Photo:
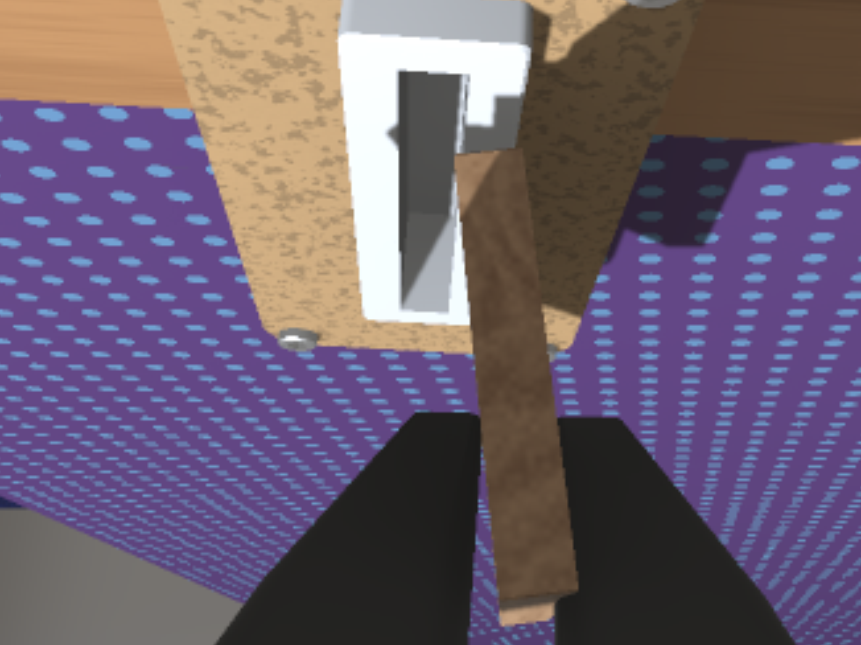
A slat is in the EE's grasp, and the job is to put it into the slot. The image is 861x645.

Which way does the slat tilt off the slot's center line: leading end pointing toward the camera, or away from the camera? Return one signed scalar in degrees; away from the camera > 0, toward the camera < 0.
-4

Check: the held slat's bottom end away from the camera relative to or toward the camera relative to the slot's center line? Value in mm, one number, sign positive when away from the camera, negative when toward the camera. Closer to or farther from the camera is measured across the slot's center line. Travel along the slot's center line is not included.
0.0

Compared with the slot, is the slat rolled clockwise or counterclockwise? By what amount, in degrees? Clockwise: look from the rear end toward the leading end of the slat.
Counterclockwise, 4 degrees
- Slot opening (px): (428, 216)
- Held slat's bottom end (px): (491, 260)
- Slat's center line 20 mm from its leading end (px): (510, 437)
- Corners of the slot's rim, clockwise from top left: (397, 70), (470, 74), (448, 313), (400, 310)
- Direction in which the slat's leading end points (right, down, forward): [-0.11, -0.89, 0.43]
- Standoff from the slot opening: 5.1 mm
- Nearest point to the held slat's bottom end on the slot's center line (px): (425, 257)
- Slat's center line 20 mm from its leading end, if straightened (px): (483, 436)
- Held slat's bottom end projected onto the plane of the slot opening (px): (493, 220)
